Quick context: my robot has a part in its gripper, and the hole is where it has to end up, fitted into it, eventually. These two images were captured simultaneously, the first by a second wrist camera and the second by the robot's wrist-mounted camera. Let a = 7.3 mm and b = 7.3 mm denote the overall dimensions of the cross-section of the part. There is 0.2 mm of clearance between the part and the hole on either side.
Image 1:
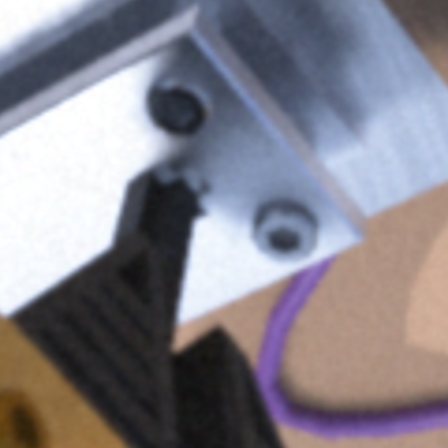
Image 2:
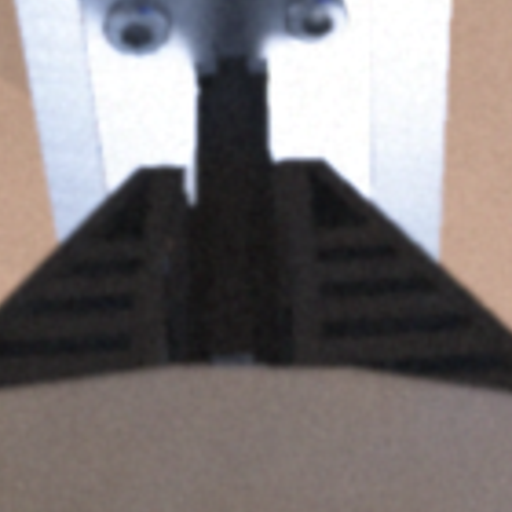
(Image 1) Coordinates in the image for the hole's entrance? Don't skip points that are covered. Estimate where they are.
(172, 194)
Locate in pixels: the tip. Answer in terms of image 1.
(161, 201)
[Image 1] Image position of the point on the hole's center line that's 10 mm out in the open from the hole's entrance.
(155, 273)
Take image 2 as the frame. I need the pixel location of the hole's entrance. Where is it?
(232, 72)
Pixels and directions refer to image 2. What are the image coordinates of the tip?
(233, 83)
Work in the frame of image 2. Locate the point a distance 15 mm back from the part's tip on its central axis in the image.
(234, 217)
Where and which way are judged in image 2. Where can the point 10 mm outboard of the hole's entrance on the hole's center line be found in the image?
(232, 157)
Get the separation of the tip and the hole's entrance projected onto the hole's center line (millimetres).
0.2
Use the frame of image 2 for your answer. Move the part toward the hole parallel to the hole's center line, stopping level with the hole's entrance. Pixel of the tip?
(233, 82)
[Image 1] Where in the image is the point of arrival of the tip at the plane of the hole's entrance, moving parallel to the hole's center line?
(161, 199)
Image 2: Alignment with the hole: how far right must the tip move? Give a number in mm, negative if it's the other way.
-0.1
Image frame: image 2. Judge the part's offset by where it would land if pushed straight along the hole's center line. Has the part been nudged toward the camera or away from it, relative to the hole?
Away from it
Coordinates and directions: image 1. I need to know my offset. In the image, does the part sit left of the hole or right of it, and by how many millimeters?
Left of it, 0.9 mm
